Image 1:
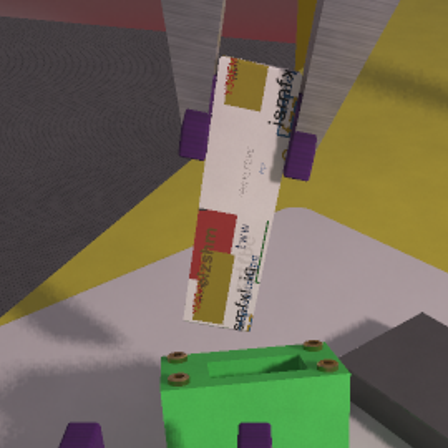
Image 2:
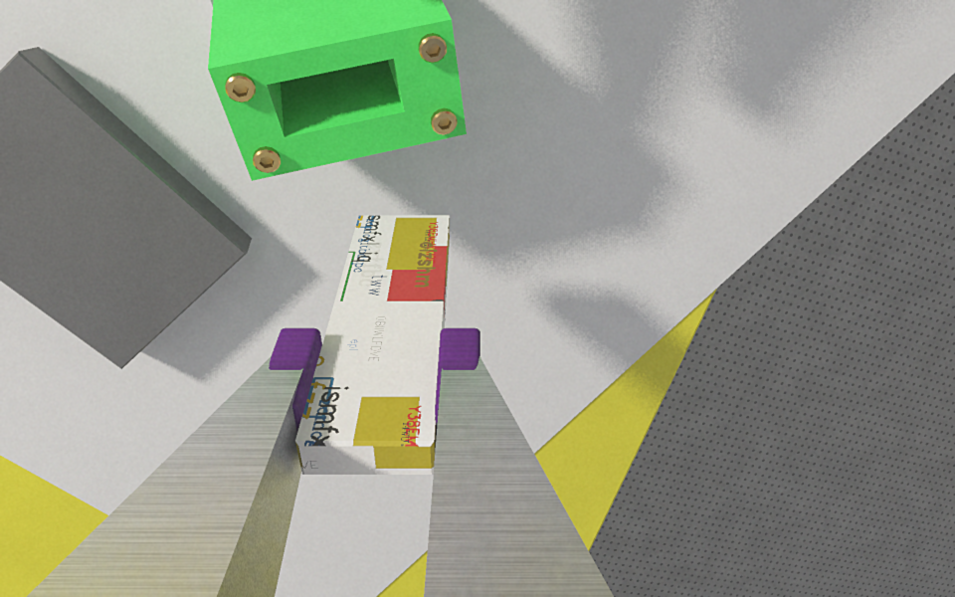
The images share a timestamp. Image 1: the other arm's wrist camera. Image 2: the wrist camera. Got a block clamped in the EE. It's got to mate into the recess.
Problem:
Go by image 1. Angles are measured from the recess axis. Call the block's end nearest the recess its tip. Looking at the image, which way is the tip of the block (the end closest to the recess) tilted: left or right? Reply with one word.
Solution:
left
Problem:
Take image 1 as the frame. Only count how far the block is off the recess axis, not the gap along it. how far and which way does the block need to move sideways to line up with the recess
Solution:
12.5 mm right
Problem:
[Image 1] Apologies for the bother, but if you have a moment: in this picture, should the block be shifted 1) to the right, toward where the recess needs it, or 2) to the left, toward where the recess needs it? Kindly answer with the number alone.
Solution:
1
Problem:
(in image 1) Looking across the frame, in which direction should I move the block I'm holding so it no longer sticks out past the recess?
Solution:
To the right.
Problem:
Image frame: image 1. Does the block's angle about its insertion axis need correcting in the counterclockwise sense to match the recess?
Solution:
Yes.
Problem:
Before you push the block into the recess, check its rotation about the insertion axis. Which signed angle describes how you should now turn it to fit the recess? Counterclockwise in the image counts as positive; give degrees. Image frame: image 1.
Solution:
+7°
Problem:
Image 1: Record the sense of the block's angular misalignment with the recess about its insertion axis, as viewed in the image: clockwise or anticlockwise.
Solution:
clockwise
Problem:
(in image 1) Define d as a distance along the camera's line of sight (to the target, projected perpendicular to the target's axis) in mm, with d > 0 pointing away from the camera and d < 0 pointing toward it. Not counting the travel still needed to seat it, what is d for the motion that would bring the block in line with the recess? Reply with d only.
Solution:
-39.2
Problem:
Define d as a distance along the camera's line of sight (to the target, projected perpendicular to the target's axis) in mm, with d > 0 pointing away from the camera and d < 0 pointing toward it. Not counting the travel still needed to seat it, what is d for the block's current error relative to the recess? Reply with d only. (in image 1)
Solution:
39.2
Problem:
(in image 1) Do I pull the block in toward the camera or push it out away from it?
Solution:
Pull it in toward the camera, 39.2 mm.
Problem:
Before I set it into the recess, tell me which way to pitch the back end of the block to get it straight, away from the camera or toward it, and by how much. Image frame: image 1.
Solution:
Away from the camera by 9°
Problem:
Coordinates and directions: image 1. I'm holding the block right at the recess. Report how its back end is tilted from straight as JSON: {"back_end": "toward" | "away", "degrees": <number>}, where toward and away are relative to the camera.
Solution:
{"back_end": "toward", "degrees": 9}
